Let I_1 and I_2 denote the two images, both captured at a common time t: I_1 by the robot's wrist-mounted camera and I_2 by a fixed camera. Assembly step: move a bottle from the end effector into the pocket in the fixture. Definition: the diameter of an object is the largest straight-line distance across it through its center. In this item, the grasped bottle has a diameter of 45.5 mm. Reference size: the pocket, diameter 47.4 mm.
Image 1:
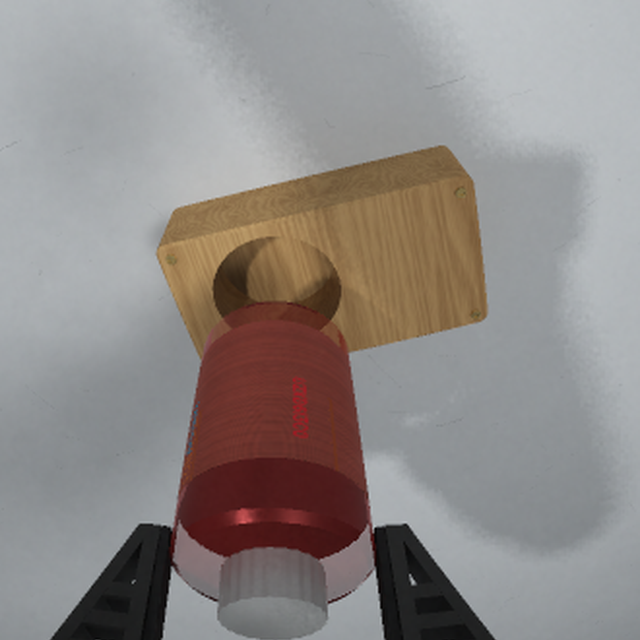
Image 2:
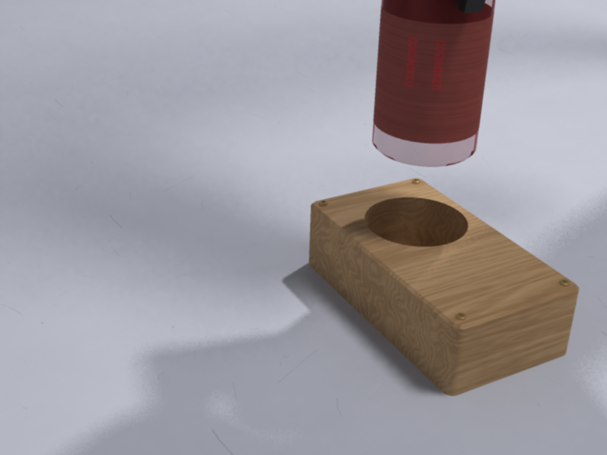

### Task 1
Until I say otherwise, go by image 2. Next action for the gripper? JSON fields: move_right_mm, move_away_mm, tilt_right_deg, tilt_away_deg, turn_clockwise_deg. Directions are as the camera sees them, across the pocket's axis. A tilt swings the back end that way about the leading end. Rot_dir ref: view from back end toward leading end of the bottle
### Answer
{"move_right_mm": -0.1, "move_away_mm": 0.3, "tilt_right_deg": 0, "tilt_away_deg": 0, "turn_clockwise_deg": 0}
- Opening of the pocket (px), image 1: (276, 293)
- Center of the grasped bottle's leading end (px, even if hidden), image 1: (276, 357)
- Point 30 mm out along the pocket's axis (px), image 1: (275, 343)
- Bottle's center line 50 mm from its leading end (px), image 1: (273, 481)
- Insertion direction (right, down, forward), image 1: [-0.03, -0.43, 0.90]
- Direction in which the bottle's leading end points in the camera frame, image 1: [-0.03, -0.43, 0.90]
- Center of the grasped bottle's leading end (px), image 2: (423, 146)
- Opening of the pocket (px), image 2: (416, 220)
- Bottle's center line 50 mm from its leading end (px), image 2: (434, 35)
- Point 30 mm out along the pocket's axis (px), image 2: (421, 161)
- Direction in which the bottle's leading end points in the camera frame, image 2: [-0.03, 0.87, 0.49]
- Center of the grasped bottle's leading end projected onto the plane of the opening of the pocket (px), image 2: (416, 221)
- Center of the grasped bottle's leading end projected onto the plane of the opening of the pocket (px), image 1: (277, 293)
